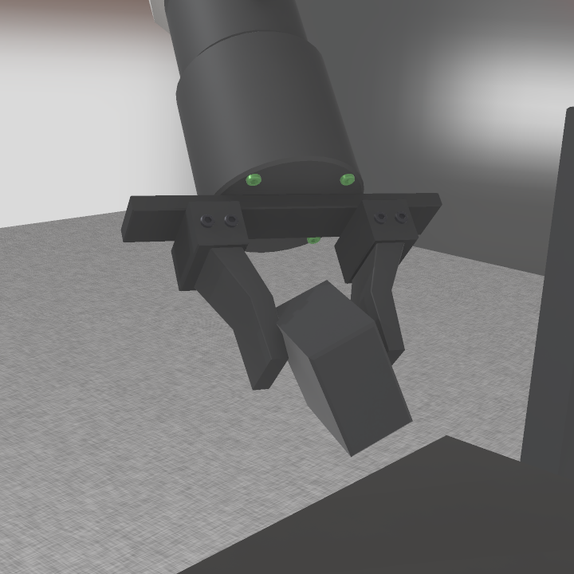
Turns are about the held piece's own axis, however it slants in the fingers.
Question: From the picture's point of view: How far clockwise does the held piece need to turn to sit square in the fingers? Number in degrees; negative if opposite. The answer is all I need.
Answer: 27.3
